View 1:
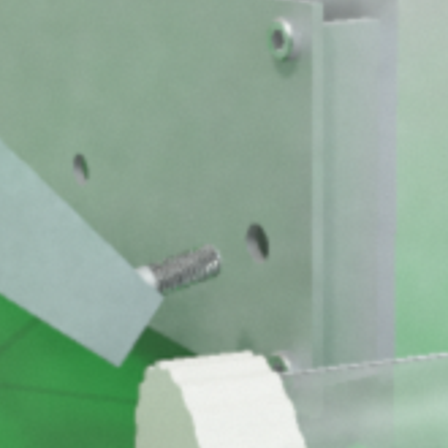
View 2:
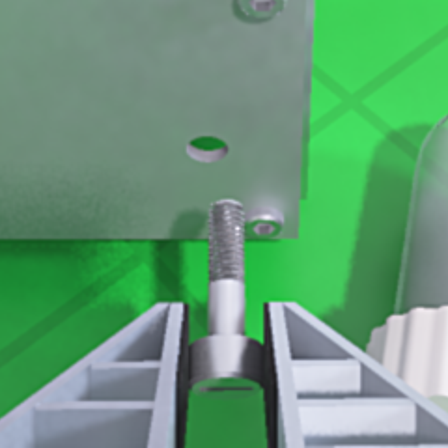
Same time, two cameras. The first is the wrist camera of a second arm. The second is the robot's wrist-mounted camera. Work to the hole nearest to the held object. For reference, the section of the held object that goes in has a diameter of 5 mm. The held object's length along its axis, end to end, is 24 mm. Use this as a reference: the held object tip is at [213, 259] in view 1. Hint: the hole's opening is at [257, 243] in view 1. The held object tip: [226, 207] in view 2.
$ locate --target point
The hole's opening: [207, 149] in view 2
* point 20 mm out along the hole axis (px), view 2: [201, 274]
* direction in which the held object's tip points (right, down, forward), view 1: [0.87, -0.24, 0.44]
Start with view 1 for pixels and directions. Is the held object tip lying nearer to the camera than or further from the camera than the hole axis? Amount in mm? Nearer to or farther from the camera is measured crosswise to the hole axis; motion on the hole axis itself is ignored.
nearer, 2.8 mm
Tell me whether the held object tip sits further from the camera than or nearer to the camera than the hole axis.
nearer
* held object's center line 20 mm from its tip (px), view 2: [226, 356]
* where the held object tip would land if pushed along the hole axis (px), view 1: [268, 249]
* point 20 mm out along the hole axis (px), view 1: [141, 264]
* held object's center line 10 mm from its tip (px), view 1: [154, 280]
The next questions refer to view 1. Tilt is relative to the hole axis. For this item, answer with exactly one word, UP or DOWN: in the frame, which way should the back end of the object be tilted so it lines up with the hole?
UP
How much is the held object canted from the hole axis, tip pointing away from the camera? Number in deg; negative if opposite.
-1.7
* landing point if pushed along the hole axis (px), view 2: [228, 149]
